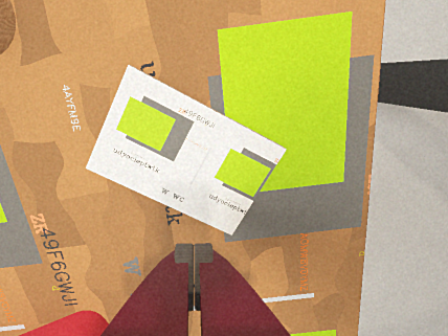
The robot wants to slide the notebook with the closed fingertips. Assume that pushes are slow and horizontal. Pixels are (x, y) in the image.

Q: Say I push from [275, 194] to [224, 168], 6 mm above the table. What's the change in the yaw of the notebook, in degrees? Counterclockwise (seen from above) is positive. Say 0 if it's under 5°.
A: 0
